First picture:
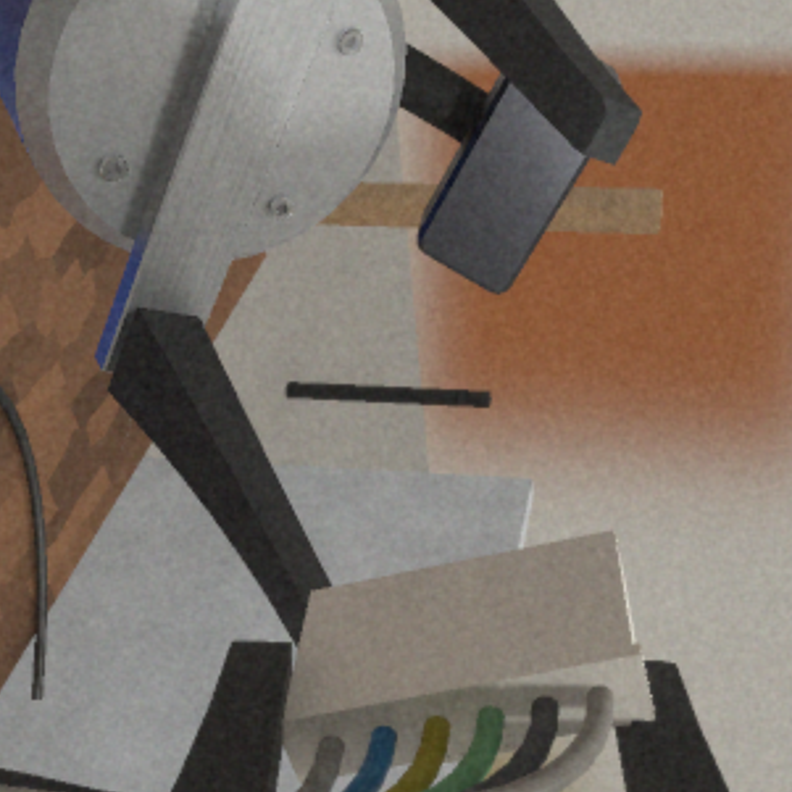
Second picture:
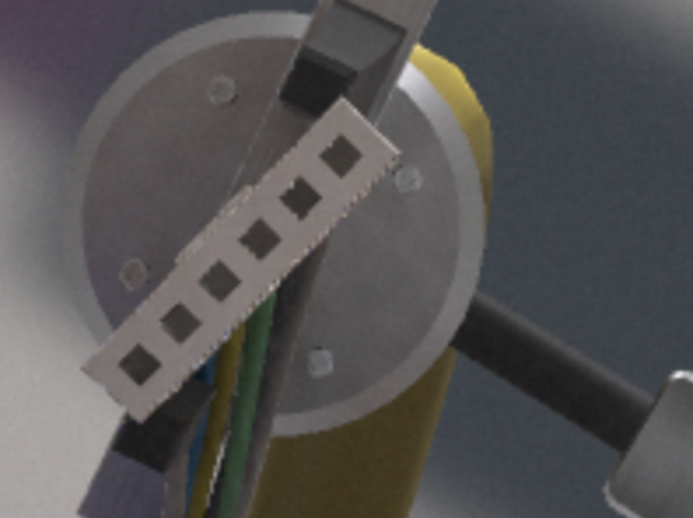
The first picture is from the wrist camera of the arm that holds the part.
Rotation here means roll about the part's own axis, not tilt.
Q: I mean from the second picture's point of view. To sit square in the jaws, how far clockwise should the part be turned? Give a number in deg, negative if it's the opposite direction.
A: -18
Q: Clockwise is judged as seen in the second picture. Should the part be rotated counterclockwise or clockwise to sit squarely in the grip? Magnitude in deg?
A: counterclockwise, 18°
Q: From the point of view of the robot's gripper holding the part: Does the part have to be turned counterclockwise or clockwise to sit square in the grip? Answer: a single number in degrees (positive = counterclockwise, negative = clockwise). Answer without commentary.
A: -18
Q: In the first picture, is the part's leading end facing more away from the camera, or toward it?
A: away
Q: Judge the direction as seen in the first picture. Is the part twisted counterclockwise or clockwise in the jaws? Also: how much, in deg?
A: counterclockwise, 18°
